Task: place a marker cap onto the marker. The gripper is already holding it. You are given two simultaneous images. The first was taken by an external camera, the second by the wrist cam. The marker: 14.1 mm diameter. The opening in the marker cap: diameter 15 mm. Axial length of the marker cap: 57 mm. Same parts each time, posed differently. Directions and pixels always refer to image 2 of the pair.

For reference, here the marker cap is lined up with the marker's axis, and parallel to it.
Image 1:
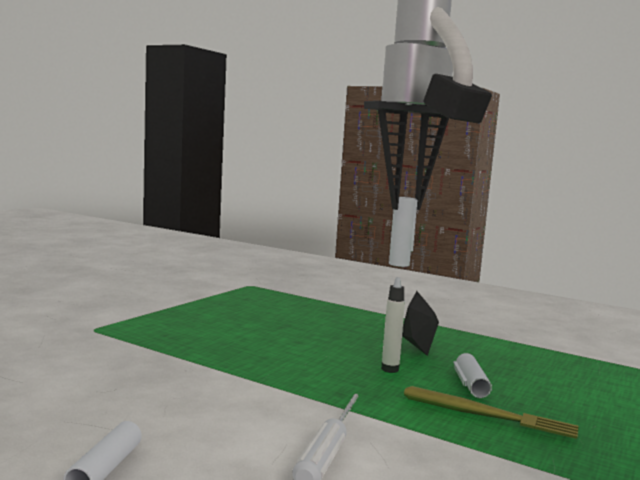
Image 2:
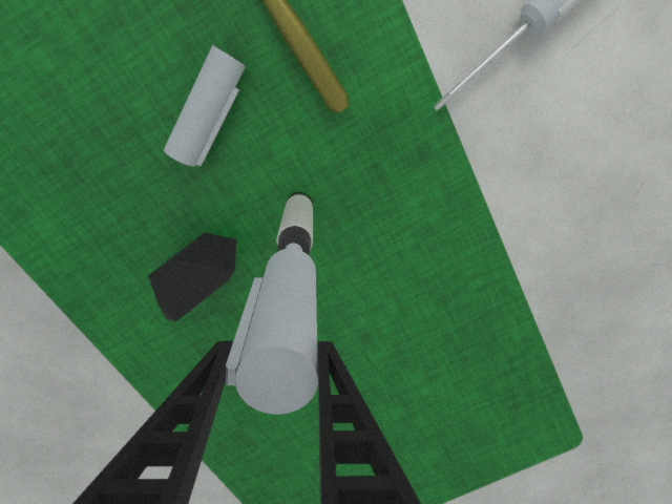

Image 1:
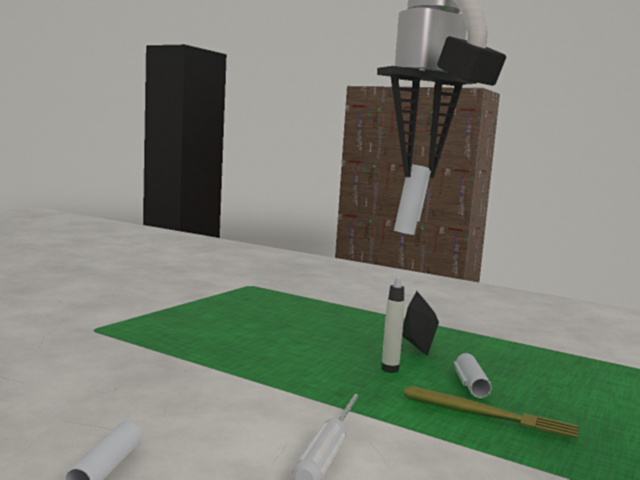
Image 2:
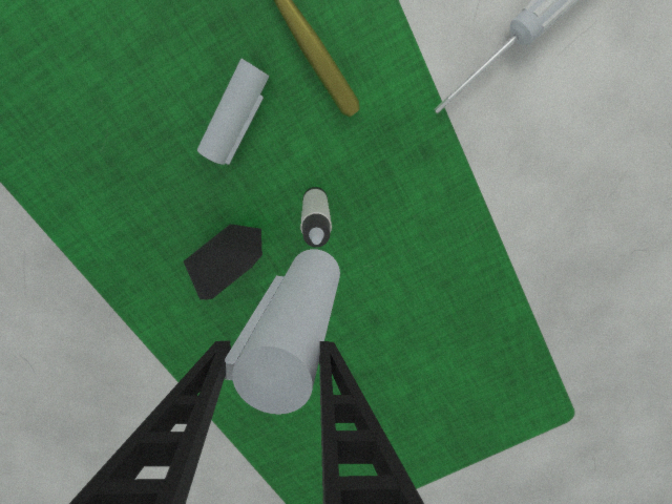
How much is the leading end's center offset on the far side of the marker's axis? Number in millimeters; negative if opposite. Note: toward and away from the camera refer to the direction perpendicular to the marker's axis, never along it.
-1.8
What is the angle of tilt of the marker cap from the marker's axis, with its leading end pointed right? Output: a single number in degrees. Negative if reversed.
10
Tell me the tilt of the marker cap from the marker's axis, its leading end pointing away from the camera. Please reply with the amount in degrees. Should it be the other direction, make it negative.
0
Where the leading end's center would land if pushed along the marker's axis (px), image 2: (314, 236)

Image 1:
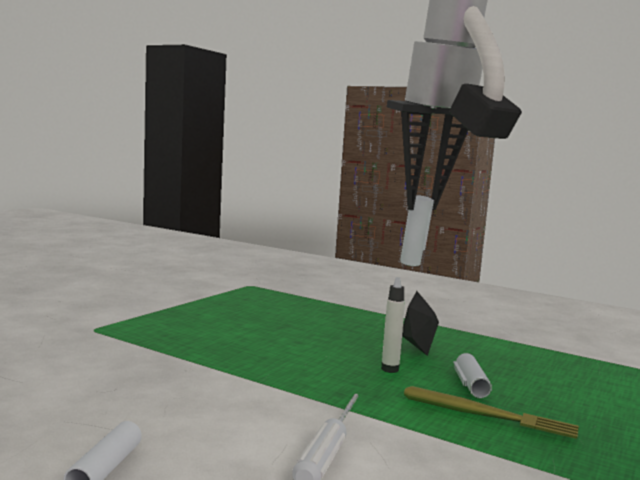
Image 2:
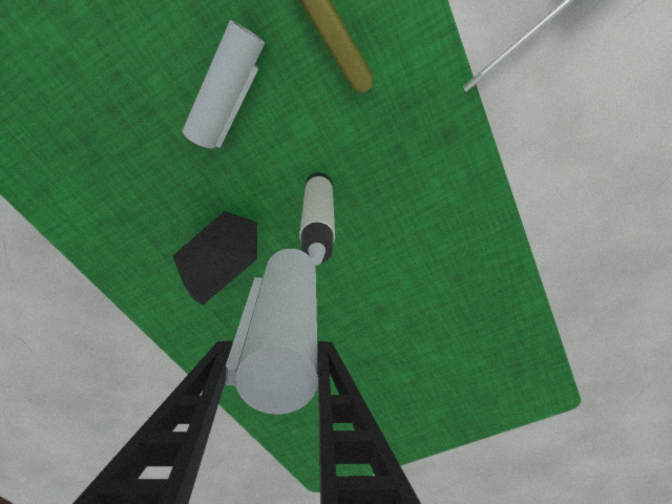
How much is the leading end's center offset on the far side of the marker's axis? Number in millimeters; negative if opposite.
-3.1
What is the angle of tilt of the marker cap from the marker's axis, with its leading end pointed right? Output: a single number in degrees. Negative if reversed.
-1
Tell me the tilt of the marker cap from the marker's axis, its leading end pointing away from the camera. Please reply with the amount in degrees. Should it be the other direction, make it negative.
9
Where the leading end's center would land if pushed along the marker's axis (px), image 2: (293, 251)

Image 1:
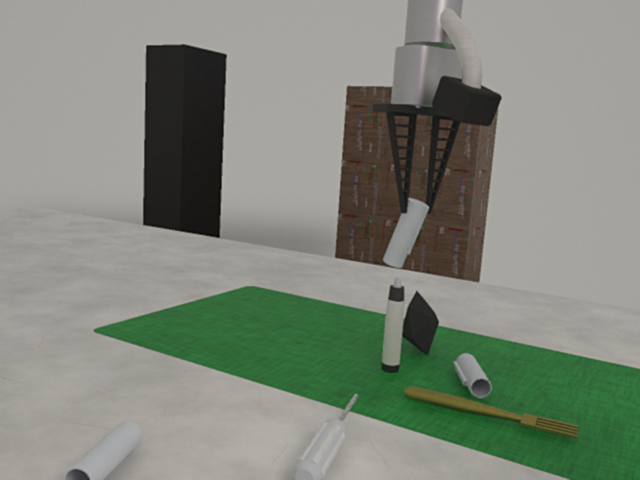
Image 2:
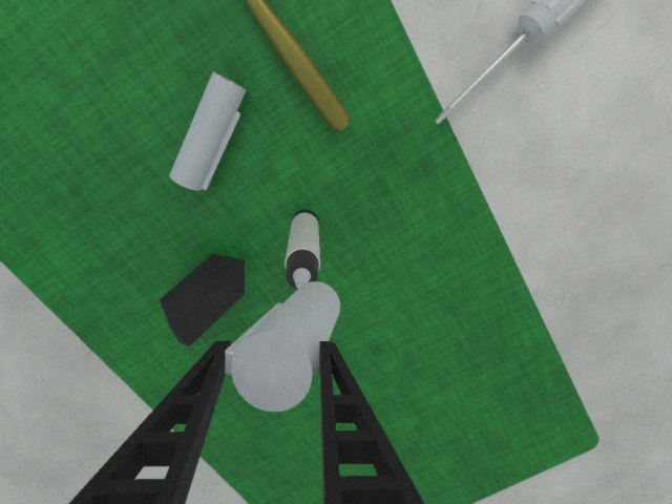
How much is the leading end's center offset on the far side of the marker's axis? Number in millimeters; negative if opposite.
2.1
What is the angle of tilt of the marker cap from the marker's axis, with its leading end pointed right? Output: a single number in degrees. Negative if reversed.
10
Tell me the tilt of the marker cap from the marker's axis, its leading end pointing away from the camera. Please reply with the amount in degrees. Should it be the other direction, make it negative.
15
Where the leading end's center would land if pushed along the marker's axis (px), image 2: (315, 289)

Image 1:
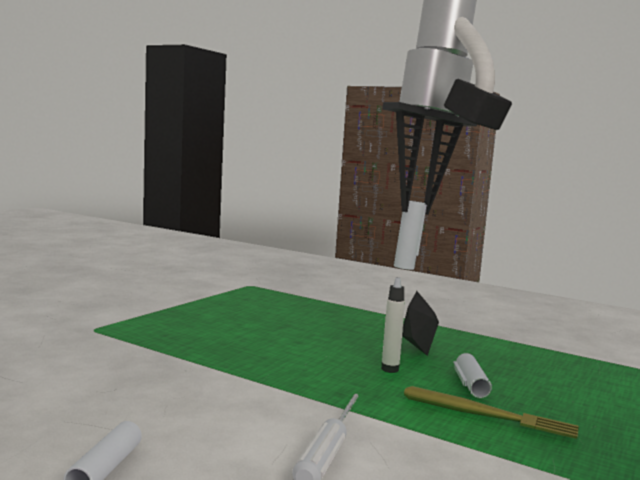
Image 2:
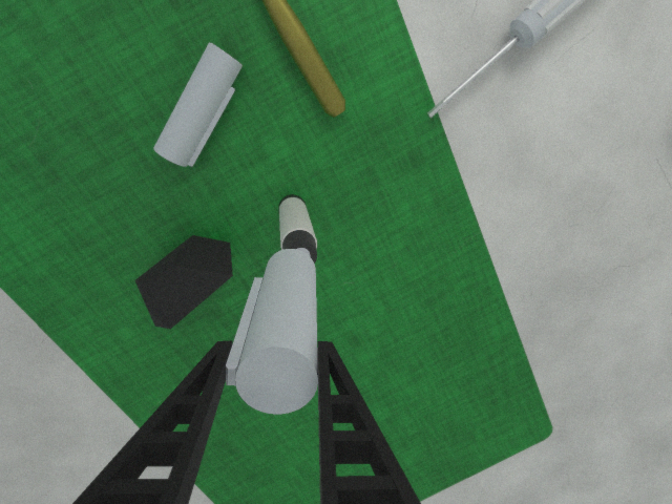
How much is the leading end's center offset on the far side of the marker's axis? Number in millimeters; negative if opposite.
-1.5
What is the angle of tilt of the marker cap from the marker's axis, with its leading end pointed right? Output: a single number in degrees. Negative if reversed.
5
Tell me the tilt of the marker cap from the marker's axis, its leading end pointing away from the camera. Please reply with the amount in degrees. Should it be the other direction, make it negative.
1
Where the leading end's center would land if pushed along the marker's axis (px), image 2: (290, 261)
